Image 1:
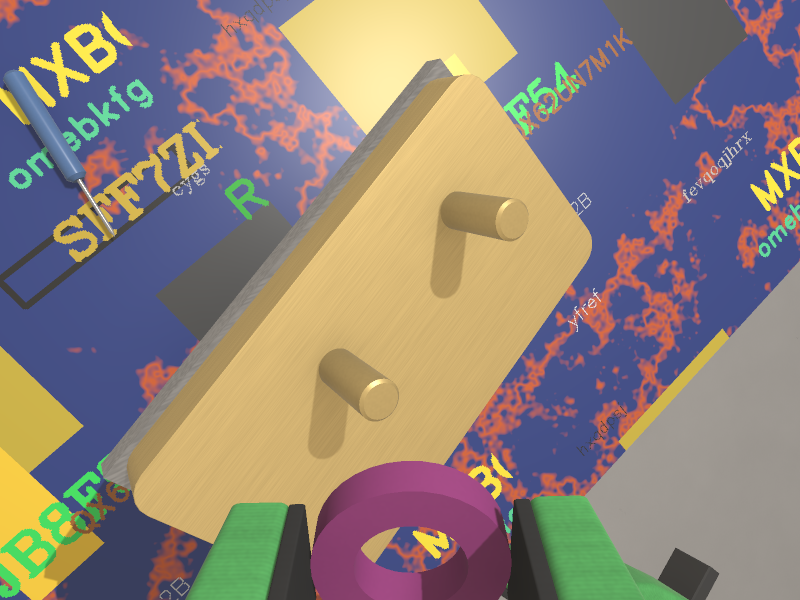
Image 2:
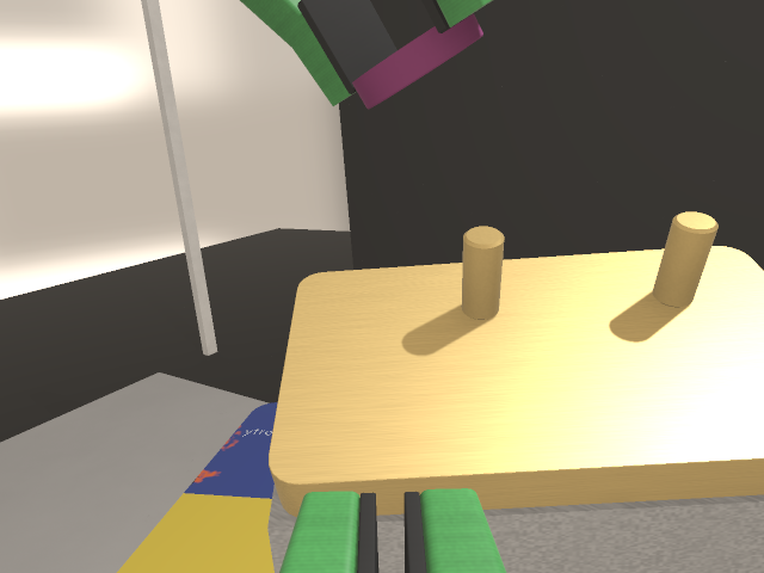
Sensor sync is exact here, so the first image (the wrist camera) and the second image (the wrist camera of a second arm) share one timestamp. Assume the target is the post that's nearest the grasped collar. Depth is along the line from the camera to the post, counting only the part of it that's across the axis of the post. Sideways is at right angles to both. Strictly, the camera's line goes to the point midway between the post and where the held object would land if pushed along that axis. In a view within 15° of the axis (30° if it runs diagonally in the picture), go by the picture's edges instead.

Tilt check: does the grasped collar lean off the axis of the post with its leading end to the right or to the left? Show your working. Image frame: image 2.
Leading end at (424, 73)
10 mm back along its center line: (401, 30)
If it were straight, that would be at (423, 24)
The difference has a component of 22.5 px to the left
At about 4.65 px/mm, that's 22.5 / 4.65 = 4.8 mm
Its rear end leans asin(4.8 / 10) = 29° that way, so its leading end points to the right
Answer: Right

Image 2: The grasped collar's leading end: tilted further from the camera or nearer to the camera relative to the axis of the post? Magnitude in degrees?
13 deg nearer

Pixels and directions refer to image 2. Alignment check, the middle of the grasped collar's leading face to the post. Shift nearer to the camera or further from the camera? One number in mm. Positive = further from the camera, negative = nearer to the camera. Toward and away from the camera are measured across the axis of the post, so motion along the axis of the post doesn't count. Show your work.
Image 2: leading end at (424, 73), post at (483, 235)
Image 1: leading end at (410, 534), post at (381, 401)
Let g be the gap along the axis, d the offset away from image 2's camera, and s the offset to the right in image 2
s ≈ -14.4 mm
In image 2 it looks 35.5 mm out along the axis: 0.85 g + 0.52 d + 0.03 s = 35.5
In image 1 it looks 16.3 mm out along the axis: 0.61 g - 0.79 d + 0.09 s = 16.3
Solving: g = 38.0 mm, d = 7.0 mm
Answer: -7.0
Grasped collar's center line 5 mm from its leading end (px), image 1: (410, 560)
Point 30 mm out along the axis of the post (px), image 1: (461, 463)
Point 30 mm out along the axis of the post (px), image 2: (489, 117)
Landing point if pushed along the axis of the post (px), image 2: (427, 221)
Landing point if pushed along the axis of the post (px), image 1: (316, 433)
